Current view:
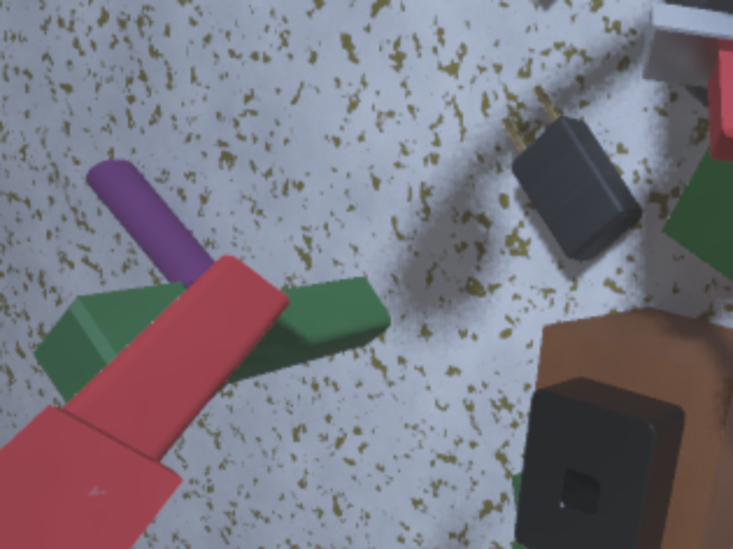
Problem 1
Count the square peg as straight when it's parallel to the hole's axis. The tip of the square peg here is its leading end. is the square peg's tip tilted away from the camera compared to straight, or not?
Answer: no

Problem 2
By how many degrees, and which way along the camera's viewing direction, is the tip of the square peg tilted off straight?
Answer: 3° toward the camera

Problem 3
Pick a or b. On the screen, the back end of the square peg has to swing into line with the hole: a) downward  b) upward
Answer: b

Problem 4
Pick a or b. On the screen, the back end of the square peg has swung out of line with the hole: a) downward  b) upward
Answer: a

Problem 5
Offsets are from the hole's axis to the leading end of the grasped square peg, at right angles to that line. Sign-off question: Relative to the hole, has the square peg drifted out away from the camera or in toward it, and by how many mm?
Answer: In toward the camera, 19.4 mm

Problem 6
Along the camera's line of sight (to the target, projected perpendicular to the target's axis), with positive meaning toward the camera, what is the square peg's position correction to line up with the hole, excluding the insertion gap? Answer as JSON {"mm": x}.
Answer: {"mm": -19.4}

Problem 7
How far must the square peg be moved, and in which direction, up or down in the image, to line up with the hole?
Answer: 54.1 mm down

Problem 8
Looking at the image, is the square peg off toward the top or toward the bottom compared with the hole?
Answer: It's off toward the top of the image.
